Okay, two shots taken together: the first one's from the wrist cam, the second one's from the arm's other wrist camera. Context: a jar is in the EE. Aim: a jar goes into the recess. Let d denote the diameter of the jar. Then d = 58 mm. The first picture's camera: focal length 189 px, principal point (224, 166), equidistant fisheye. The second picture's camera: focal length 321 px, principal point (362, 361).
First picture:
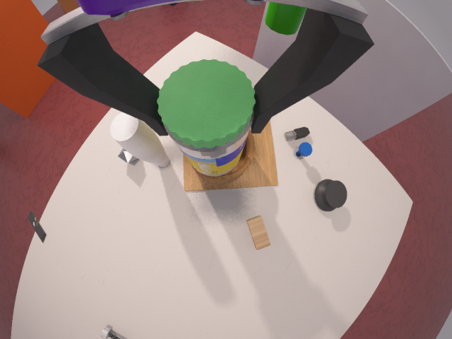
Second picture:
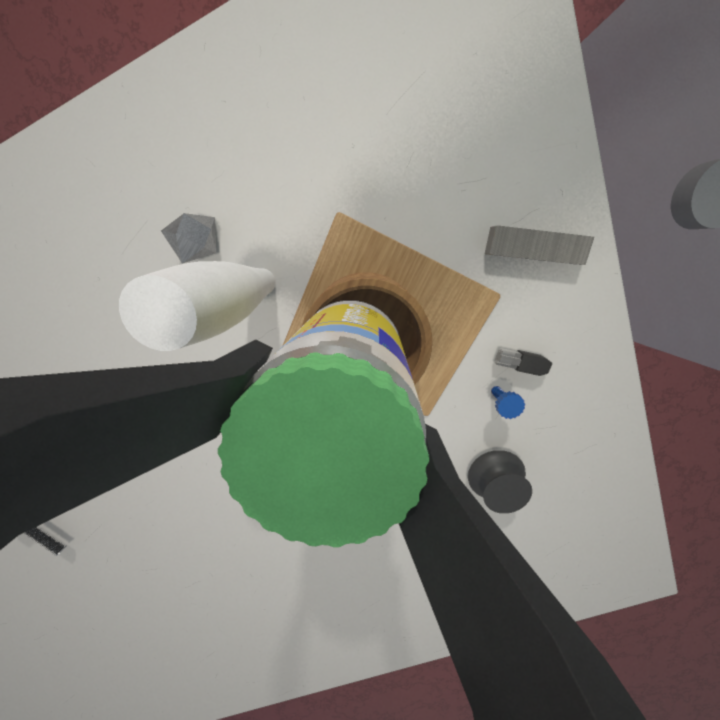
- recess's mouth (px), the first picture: (220, 144)
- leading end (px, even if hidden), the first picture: (214, 149)
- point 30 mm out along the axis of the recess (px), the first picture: (221, 135)
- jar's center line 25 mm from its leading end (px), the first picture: (213, 142)
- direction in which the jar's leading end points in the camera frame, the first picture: [0.00, 0.20, 0.98]
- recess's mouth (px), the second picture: (366, 346)
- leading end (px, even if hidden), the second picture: (350, 350)
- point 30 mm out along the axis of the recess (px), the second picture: (366, 363)
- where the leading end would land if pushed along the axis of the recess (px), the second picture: (350, 350)
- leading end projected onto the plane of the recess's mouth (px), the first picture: (214, 150)
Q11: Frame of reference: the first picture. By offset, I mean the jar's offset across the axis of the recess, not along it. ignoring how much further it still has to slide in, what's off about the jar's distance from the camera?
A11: it's too close
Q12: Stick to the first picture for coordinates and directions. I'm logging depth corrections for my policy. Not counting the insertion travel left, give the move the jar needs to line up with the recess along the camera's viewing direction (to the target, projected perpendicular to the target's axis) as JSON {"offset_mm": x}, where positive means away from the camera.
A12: {"offset_mm": 6}
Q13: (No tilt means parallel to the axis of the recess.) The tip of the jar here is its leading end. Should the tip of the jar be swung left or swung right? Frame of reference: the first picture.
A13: It should be swung left.
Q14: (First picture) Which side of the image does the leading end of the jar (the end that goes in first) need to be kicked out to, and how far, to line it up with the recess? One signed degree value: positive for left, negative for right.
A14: 2°
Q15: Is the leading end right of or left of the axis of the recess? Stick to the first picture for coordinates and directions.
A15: left
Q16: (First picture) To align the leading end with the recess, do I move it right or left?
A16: right
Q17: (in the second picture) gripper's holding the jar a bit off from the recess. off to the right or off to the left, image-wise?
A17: to the left
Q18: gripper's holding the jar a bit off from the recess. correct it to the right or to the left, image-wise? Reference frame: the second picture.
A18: to the right
